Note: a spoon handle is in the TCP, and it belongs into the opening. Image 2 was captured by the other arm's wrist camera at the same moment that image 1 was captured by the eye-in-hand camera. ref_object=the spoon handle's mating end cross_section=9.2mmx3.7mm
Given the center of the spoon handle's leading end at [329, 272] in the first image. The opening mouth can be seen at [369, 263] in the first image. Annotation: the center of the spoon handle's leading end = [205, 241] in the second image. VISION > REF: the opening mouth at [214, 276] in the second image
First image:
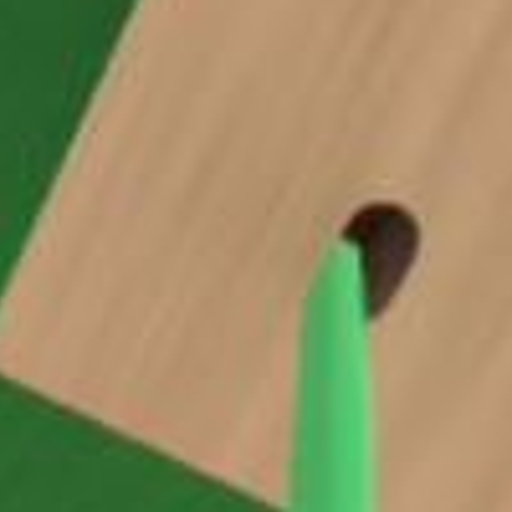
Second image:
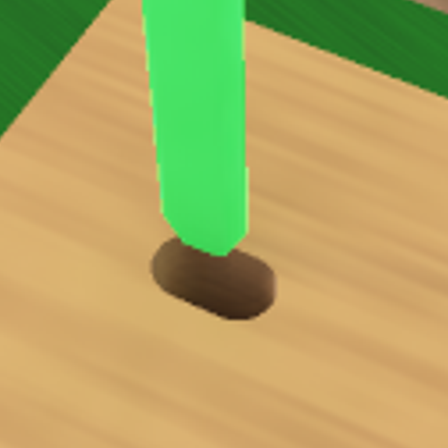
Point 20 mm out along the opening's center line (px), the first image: [373, 311]
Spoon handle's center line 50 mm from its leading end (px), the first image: [327, 426]
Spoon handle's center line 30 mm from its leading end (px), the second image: [194, 40]
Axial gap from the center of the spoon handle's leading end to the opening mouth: 0.2 mm
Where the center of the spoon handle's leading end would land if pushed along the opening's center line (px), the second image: [205, 242]
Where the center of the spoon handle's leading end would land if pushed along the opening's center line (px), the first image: [329, 272]
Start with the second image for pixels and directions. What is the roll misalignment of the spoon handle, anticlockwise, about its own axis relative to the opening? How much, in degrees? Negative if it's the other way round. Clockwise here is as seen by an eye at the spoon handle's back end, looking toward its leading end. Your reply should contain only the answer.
3
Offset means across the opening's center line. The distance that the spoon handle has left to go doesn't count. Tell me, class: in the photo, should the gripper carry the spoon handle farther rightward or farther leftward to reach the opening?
It should carry it farther rightward.
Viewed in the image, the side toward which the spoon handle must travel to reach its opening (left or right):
Right
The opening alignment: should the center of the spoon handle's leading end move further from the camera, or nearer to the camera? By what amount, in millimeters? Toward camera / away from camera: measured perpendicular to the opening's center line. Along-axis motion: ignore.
Nearer, 4.3 mm
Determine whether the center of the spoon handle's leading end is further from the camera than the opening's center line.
Yes
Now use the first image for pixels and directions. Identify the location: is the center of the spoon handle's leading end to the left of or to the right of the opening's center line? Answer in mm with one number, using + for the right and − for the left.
-4.2
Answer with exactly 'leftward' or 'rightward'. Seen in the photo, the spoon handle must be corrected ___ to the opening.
rightward
